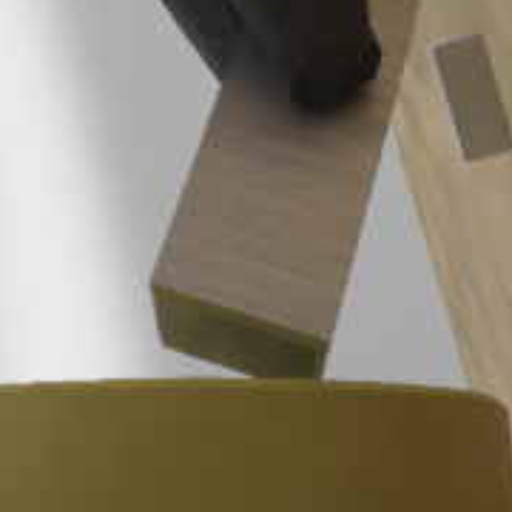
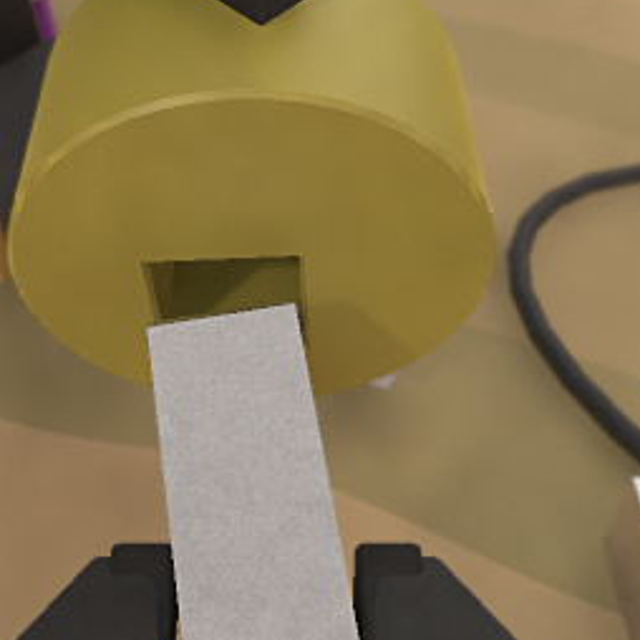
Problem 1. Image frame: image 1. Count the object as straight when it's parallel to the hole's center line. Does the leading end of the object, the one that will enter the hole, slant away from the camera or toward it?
toward
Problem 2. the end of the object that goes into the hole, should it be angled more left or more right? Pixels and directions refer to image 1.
right
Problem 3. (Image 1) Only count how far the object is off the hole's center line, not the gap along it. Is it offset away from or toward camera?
Toward
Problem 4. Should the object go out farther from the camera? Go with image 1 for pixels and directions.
Yes
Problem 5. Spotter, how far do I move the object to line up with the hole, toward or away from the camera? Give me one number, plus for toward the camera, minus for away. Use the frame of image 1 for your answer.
-0.6 mm
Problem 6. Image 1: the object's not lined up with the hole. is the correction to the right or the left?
to the right
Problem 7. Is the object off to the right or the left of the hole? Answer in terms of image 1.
It's off to the left.
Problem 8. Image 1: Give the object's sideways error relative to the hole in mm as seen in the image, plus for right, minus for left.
-2.0 mm
